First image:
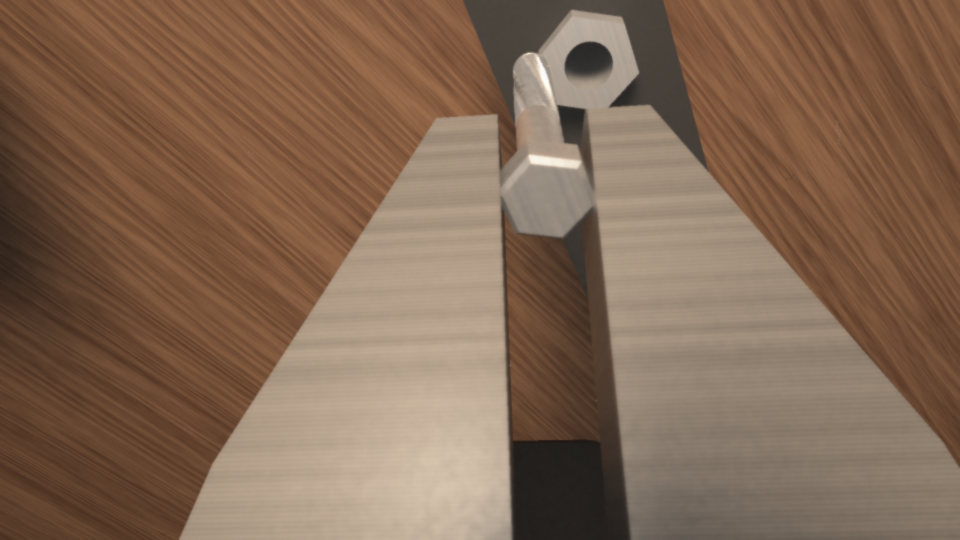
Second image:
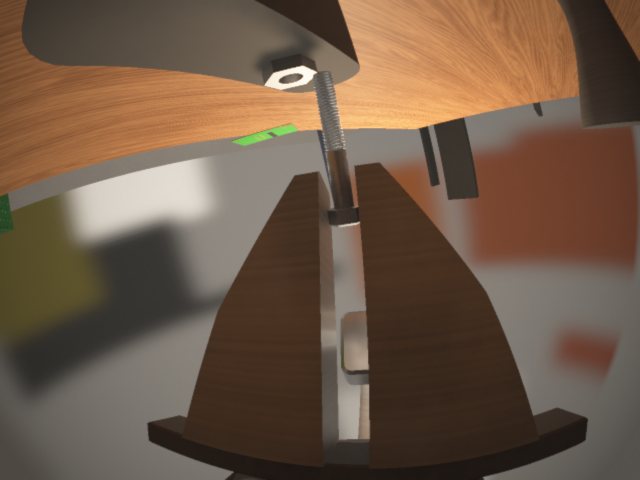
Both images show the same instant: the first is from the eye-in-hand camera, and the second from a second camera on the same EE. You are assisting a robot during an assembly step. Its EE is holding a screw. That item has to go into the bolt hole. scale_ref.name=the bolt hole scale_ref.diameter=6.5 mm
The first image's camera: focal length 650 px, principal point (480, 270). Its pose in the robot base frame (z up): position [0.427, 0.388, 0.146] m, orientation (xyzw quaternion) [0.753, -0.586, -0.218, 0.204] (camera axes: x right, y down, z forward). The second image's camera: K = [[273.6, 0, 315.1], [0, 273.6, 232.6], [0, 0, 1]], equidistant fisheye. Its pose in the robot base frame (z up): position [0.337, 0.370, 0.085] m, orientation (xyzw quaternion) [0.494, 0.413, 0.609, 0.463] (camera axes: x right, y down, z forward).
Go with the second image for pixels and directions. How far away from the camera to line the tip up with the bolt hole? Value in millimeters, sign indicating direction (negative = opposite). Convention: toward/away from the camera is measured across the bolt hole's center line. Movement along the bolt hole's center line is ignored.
1.0
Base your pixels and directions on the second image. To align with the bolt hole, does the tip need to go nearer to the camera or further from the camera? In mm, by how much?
1.0 mm further
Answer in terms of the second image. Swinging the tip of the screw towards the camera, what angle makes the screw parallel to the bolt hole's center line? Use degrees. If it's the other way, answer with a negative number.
-1
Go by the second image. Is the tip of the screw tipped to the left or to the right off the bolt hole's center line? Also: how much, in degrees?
4 deg right
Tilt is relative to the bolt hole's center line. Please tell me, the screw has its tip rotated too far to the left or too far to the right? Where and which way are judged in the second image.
Too far to the right.
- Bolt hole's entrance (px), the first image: (588, 65)
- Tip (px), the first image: (531, 70)
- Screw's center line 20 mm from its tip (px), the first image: (538, 126)
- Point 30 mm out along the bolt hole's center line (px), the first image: (603, 160)
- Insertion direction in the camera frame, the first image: [0.09, -0.56, 0.82]
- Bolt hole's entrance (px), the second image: (291, 78)
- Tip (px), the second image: (322, 74)
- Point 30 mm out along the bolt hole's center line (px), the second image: (317, 194)
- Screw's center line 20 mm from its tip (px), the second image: (335, 152)
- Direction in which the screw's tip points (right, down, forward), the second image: [-0.16, -0.97, -0.19]
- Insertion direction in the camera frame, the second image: [-0.22, -0.96, -0.17]
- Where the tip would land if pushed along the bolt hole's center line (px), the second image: (320, 70)
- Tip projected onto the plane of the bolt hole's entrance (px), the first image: (531, 67)
